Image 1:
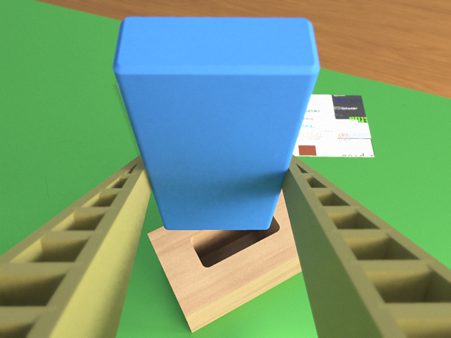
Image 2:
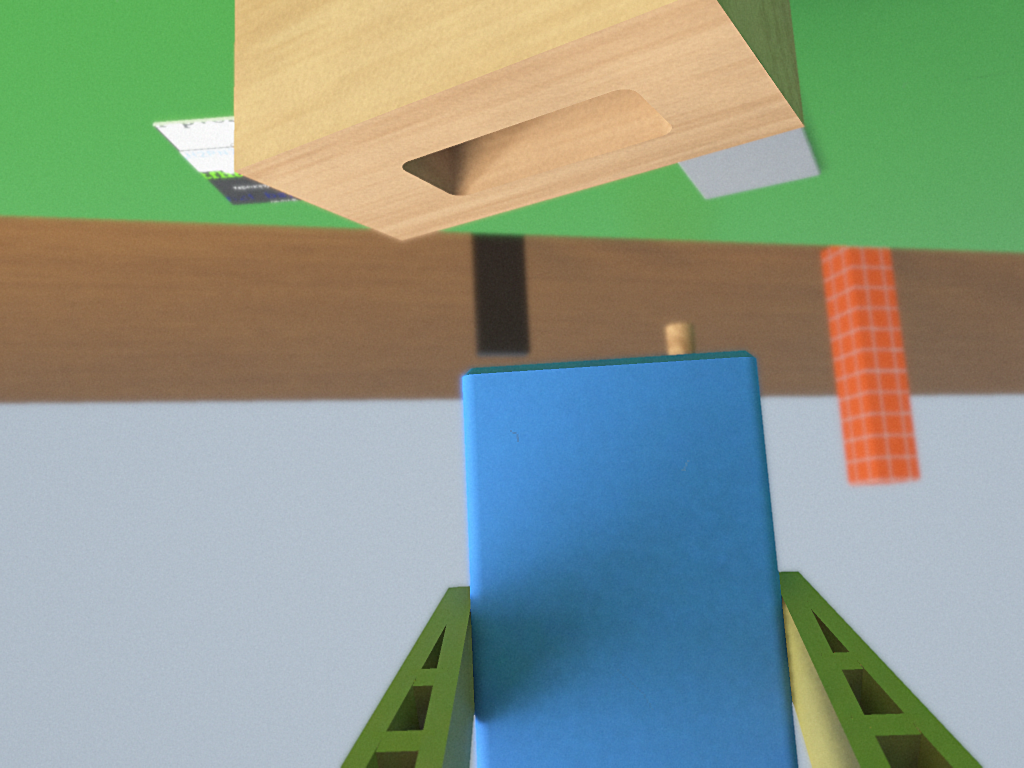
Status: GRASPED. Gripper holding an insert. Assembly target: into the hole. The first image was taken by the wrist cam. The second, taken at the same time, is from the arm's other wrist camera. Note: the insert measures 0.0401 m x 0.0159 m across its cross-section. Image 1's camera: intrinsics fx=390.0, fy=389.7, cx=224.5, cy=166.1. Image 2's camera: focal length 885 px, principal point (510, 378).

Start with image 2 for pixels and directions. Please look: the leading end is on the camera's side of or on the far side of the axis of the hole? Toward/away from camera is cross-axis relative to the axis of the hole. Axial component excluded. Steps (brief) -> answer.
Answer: Image 2: leading end at (605, 368), hole at (532, 148)
Image 1: leading end at (216, 211), hole at (235, 233)
Let g be the gap along the axis, d the offset away from image 2's camera, and s the offset to the right in image 2
s ≈ 8.8 mm
In image 2 it looks 31.0 mm out along the axis: 0.9 g + 0.43 d - 0.01 s = 31.0
In image 1 it looks 7.4 mm out along the axis: 0.35 g + 0.93 d - 0.13 s = 7.4
Solving: g = 36.8 mm, d = -4.6 mm
So: Camera's side
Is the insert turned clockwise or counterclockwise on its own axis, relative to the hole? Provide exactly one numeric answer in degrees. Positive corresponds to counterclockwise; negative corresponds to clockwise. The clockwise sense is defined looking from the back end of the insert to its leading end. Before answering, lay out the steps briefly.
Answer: Across its leading end, its midline runs from (475, 376) to (739, 359)
Matched to the hole, that would run from (495, 386) to (734, 347)
So it's rolled about 28° clockwise
So: -28
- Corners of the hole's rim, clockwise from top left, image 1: (188, 237), (263, 200), (282, 229), (204, 269)
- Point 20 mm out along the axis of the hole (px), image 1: (237, 217)
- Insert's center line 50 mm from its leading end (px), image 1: (216, 139)
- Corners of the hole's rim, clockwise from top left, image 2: (395, 165), (630, 85), (677, 131), (457, 198)
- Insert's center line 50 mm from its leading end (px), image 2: (631, 737)
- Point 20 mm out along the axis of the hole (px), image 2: (539, 271)
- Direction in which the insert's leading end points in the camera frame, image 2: [-0.05, -0.98, 0.19]
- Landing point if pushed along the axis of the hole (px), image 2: (589, 130)
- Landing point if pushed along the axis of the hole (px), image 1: (217, 242)
